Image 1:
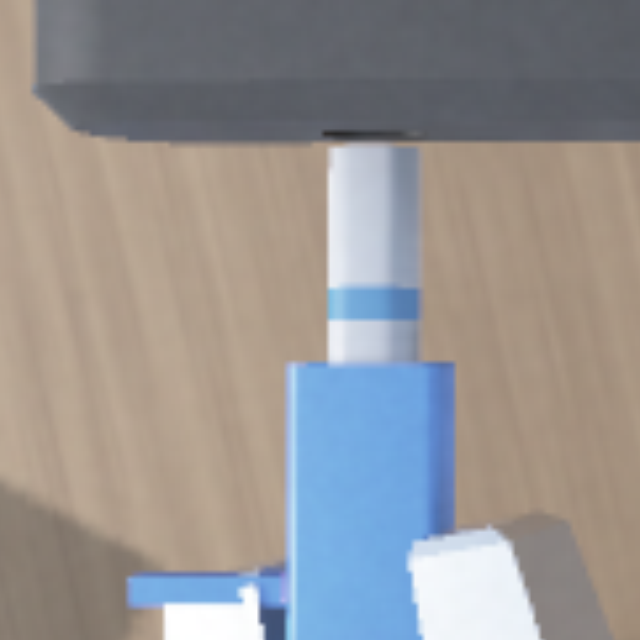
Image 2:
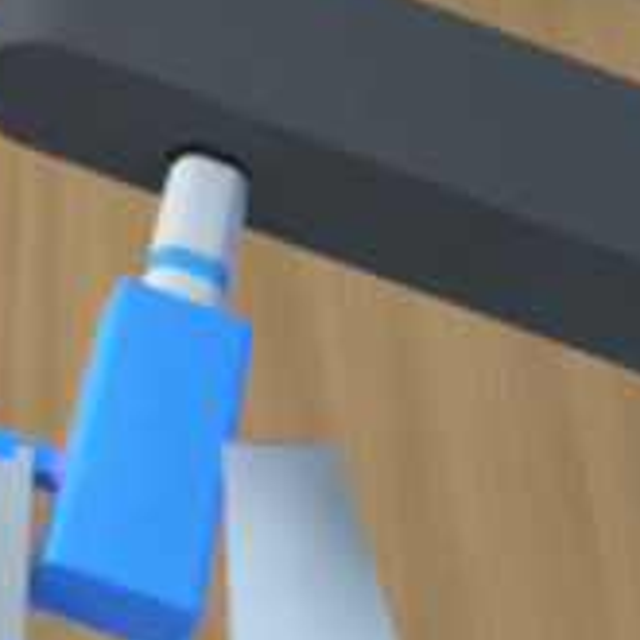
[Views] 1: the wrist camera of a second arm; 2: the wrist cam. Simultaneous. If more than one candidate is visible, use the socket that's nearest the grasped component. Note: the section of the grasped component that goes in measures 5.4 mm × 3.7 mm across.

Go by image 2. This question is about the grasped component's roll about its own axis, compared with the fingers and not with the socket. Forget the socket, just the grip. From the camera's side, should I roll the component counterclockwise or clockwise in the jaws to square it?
counterclockwise
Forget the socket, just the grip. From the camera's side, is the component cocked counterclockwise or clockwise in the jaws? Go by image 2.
clockwise
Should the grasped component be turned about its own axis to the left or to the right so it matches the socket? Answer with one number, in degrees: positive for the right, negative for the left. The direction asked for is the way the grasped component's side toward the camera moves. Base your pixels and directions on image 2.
0
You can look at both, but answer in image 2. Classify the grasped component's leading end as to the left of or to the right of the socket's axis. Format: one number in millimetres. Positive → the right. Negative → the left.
+0.2
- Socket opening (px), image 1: [375, 135]
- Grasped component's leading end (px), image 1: [375, 148]
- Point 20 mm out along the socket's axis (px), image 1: [372, 462]
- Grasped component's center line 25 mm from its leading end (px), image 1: [372, 560]
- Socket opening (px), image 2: [208, 173]
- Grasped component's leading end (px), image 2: [209, 179]
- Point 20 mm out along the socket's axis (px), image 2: [156, 399]
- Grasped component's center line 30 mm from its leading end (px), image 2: [125, 549]
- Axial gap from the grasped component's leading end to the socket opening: 0.9 mm
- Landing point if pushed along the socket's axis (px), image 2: [211, 170]
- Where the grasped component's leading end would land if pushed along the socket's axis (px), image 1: [375, 134]
